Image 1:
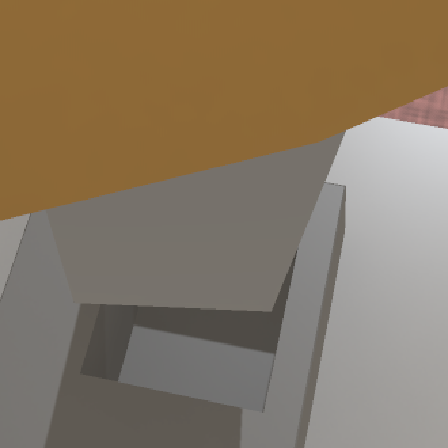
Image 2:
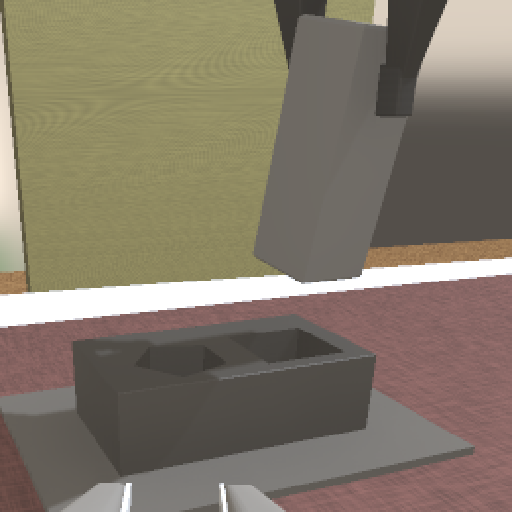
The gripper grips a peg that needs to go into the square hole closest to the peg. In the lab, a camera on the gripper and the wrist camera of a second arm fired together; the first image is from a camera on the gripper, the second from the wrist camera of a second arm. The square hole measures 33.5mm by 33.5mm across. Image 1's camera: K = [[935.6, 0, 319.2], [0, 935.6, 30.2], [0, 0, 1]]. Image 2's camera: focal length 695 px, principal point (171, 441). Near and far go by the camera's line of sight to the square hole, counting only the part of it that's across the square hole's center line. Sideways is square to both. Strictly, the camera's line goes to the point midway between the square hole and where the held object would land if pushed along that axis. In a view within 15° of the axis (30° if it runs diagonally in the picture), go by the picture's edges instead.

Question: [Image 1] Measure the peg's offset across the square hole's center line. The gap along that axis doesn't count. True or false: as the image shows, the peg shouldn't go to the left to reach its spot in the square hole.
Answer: False

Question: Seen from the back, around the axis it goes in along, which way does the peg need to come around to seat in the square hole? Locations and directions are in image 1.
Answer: Clockwise

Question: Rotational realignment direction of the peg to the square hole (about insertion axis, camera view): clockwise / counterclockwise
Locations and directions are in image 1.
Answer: clockwise

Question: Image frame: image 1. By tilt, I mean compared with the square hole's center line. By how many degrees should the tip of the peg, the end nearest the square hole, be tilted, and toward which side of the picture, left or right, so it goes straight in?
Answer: 9.2° to the right

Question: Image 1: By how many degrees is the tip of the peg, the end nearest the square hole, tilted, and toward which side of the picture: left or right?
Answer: 9.2° to the left

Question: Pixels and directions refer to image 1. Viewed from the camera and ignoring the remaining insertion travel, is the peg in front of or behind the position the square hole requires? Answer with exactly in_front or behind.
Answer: behind

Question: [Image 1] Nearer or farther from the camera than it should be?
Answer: farther
